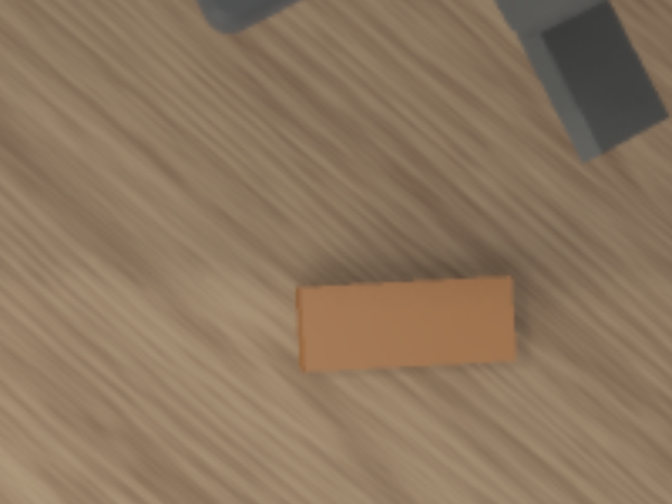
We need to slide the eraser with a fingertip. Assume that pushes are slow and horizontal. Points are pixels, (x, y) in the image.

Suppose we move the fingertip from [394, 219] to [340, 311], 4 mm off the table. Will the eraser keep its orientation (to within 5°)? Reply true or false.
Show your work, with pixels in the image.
In the image, it goes mostly down.
The center of mass is at [404, 323].
The push's line passes left of the center of mass.
Pushing down, left of the center of mass, turns it counterclockwise.
Answer: false
